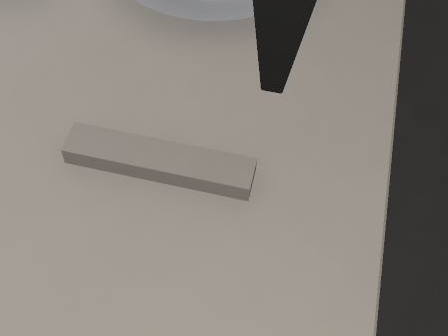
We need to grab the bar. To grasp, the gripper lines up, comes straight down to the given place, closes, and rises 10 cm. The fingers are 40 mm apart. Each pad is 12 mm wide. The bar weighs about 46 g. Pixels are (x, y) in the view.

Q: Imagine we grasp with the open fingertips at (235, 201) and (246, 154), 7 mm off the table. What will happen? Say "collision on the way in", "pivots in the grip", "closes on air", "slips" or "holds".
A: holds
